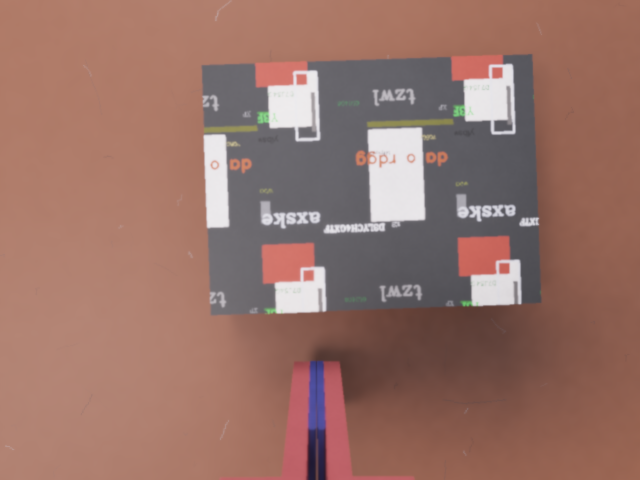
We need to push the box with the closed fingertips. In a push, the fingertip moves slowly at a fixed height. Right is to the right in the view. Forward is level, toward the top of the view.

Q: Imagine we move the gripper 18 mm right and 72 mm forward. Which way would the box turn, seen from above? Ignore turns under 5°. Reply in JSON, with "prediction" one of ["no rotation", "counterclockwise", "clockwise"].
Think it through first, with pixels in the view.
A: The push goes from (316, 388) to (372, 169).
In the view, it goes mostly up.
The center of mass is at (367, 189).
The push's line passes through the center of mass.
Pushing up, through the center of mass, slides it with almost no turn.
Answer: {"prediction": "no rotation"}
